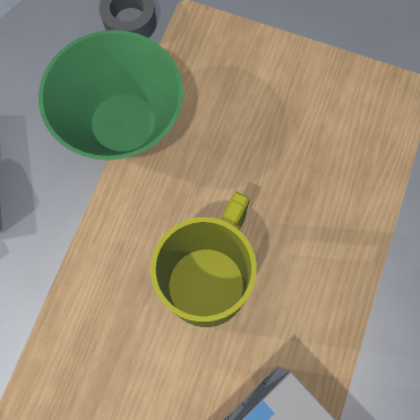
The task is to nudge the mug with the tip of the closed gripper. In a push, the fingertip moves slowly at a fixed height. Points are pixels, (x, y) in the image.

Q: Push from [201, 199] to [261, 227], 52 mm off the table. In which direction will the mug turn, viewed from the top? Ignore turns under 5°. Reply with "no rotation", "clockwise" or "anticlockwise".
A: clockwise
